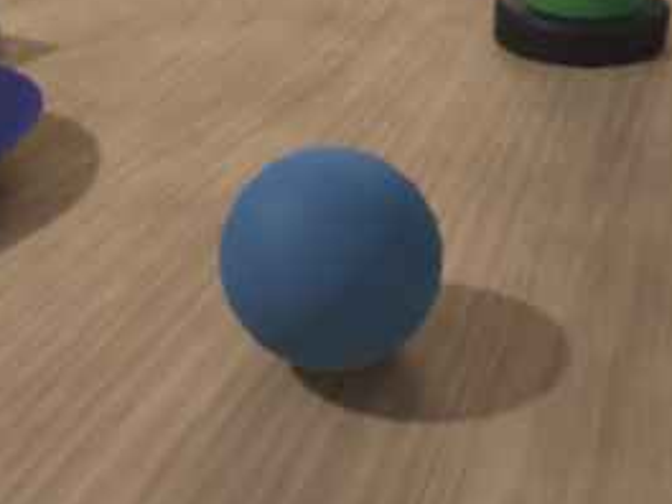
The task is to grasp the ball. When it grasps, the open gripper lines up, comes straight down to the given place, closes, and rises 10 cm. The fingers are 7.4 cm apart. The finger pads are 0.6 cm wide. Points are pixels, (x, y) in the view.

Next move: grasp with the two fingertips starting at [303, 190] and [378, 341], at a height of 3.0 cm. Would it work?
Yes.
